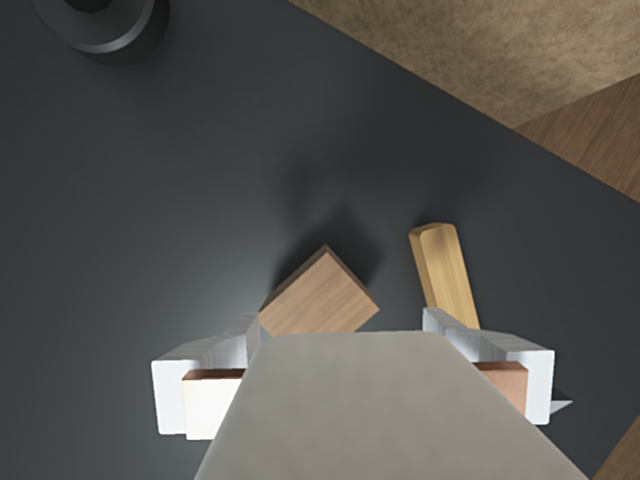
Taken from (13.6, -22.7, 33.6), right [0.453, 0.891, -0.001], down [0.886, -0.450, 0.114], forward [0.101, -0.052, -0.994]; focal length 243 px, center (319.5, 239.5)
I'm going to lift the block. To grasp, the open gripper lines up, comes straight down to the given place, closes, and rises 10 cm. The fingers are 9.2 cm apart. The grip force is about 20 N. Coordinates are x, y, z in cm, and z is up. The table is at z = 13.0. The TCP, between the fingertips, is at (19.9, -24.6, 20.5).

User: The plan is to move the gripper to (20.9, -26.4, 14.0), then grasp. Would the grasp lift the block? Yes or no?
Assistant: No

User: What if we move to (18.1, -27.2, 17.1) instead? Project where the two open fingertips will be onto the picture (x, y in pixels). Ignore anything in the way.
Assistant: (226, 301) and (357, 297)

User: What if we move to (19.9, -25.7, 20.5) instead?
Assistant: (242, 339) and (405, 334)
